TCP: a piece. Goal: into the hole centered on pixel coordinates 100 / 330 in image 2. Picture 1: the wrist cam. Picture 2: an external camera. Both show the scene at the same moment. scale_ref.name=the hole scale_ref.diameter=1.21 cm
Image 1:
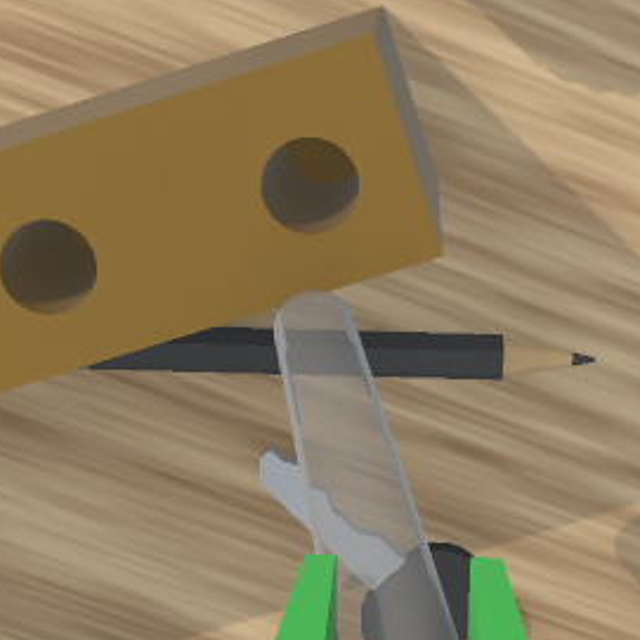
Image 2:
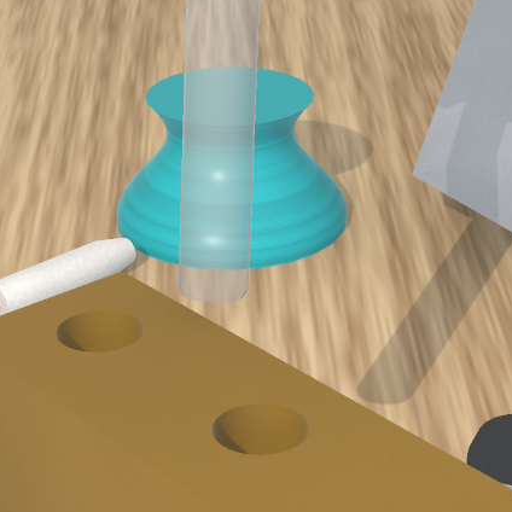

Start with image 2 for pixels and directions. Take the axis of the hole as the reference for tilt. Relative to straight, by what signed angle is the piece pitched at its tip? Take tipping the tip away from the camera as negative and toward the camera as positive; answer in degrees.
+12°
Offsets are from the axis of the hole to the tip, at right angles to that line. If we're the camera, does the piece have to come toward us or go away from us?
toward us
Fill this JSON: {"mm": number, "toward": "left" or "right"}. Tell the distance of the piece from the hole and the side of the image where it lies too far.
{"mm": 16, "toward": "right"}
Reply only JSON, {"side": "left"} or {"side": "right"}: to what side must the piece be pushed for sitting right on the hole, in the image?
{"side": "left"}
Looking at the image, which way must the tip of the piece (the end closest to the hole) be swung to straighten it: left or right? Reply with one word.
right
